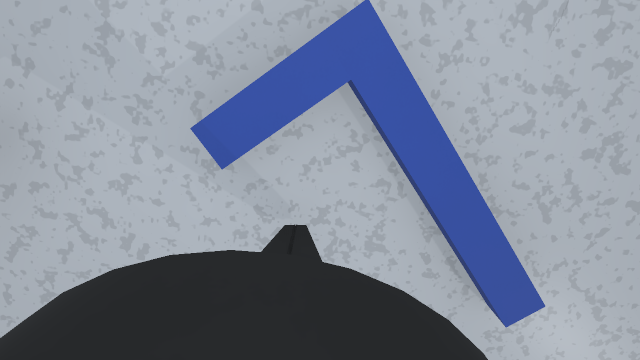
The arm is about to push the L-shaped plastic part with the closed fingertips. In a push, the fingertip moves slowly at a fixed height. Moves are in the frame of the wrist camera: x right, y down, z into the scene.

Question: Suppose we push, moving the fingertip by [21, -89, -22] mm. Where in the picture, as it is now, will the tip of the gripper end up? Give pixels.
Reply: [345, 6]

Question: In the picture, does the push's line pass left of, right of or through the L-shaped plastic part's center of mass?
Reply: Left of it

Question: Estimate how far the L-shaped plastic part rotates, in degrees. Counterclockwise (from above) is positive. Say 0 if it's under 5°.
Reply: -23
